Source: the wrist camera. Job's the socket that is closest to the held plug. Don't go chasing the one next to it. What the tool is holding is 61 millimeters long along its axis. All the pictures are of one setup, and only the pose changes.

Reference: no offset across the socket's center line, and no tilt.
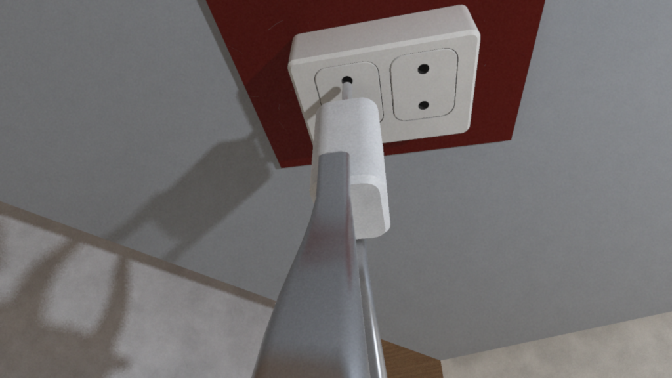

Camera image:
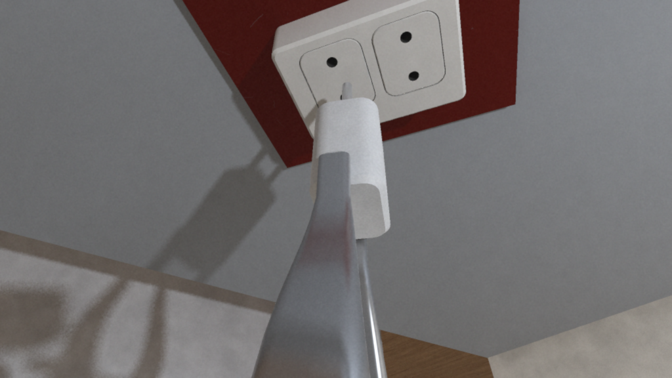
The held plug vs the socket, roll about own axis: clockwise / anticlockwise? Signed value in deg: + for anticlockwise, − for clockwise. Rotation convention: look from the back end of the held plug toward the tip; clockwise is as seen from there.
-8

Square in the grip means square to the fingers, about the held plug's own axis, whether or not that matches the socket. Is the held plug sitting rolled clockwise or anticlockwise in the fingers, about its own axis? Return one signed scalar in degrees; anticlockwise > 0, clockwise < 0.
0

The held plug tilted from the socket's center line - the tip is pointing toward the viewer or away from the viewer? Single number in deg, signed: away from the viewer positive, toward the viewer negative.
-2

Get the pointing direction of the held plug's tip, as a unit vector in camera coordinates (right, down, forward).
[0.02, -0.77, 0.64]
